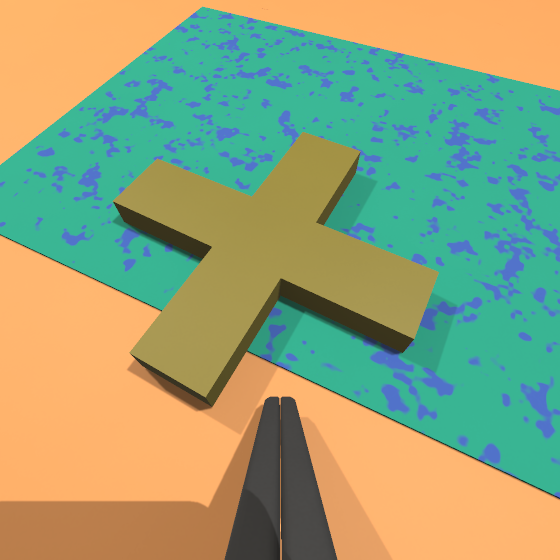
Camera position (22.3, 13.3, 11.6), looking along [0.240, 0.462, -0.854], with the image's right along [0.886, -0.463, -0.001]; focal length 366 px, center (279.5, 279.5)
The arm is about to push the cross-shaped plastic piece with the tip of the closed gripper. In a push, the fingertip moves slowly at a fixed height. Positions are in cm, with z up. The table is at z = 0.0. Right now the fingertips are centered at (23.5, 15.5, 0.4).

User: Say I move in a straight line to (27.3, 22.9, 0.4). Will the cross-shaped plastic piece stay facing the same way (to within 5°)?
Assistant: No.

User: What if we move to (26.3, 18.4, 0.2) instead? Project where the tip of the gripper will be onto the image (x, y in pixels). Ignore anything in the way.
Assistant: (312, 293)

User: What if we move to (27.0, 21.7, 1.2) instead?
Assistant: (286, 206)
